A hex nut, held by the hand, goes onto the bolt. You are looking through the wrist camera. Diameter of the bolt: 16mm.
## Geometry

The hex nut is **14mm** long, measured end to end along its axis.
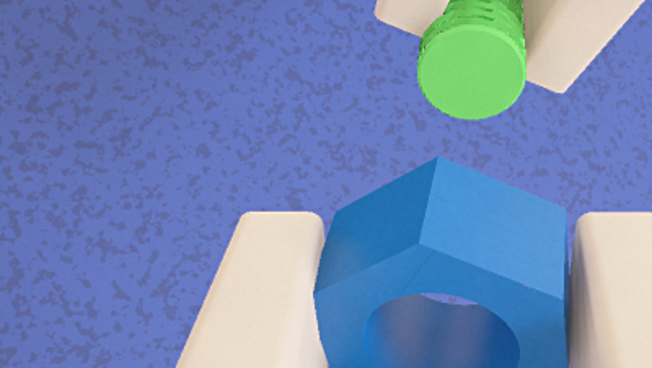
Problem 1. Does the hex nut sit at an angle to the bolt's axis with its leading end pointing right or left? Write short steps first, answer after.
Leading end at (455, 256)
10 mm back along its center line: (444, 321)
If it were straight, that would be at (452, 322)
The difference has a component of 8.2 px left
At about 9.41 px/mm, that's 8.2 / 9.41 = 0.9 mm
Its tail end leans asin(0.9 / 10) = 5° that way, so its leading end points right
Answer: Right
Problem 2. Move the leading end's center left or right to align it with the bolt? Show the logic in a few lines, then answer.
Leading end at (455, 256), bolt at (471, 76)
Gap along the axis ≈ 31.1 mm
Pushed straight on, it lands at (462, 106)
Its miss has a component of 7.5 px left
Scale that way ≈ 7.03 px/mm
Offset = 7.5 / 7.03 = 1.1 mm
Answer: Right
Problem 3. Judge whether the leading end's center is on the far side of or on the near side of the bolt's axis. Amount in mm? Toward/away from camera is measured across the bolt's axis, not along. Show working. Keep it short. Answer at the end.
Leading end at (455, 256), bolt at (471, 76)
Gap along the axis ≈ 31.1 mm
Pushed straight on, it lands at (462, 106)
Its miss has a component of 30.6 px to the far side
Scale that way ≈ 5.95 px/mm
Offset = 30.6 / 5.95 = 5.1 mm
Answer: 5.1 mm to the far side
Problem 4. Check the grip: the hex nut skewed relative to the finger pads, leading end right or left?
Right
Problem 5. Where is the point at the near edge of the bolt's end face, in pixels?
(473, 30)
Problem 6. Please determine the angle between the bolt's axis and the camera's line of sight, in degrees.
32
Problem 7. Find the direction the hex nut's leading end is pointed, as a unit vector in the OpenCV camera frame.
[0.15, -0.64, 0.75]
